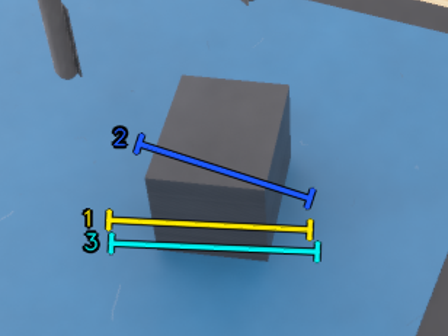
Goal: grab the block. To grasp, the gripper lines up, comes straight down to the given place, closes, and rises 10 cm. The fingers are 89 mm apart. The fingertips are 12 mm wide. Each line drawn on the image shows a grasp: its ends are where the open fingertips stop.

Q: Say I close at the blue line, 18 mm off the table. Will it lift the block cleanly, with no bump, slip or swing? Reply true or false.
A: true
